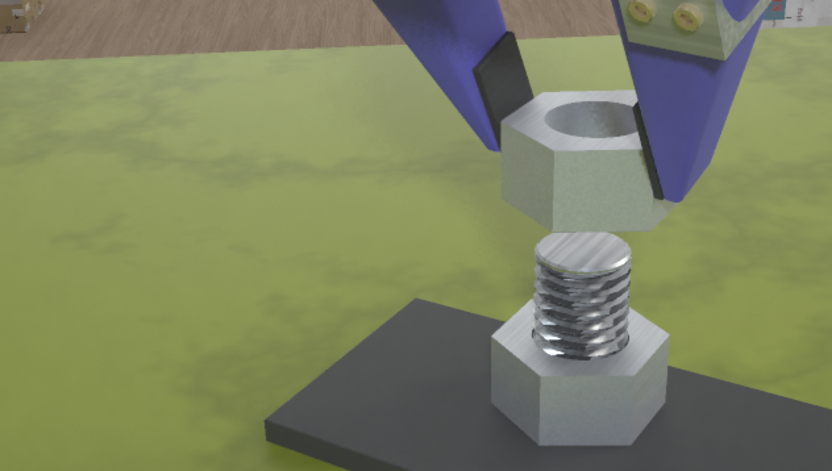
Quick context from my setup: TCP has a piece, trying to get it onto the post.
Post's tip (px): [583, 248]
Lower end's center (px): [593, 198]
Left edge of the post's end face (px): [538, 246]
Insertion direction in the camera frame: [0.05, 0.89, 0.44]
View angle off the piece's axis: 65.8°
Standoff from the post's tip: 9.9 mm
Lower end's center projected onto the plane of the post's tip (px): [591, 242]
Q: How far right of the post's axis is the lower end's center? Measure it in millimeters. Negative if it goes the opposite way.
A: 1.7
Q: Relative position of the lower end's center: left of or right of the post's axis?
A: Right
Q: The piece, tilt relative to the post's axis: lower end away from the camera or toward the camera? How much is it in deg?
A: 0.0°
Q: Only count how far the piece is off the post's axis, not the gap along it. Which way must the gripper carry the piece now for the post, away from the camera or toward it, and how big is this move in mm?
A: Toward the camera, 2.7 mm.
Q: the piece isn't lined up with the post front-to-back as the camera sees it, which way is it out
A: back, away from the camera
